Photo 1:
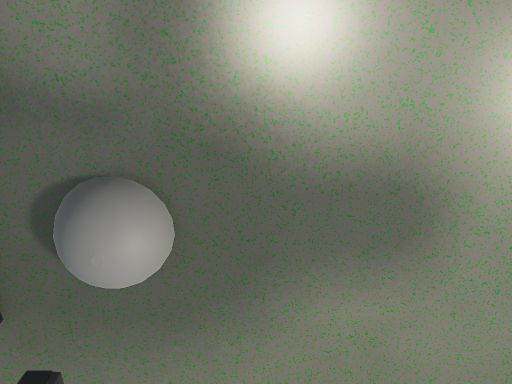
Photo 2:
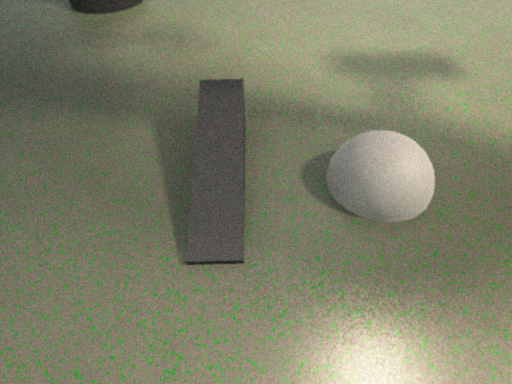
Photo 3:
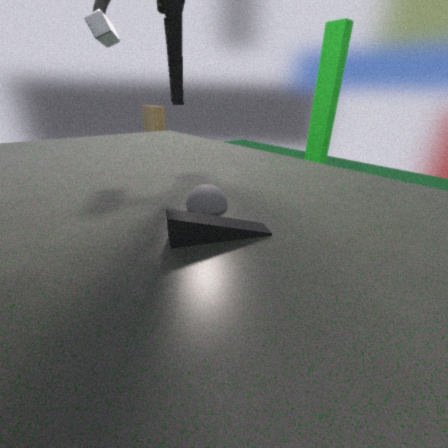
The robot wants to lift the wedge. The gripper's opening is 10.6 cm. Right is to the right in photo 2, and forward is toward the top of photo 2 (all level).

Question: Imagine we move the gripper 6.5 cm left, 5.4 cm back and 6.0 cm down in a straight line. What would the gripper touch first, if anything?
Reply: Nothing
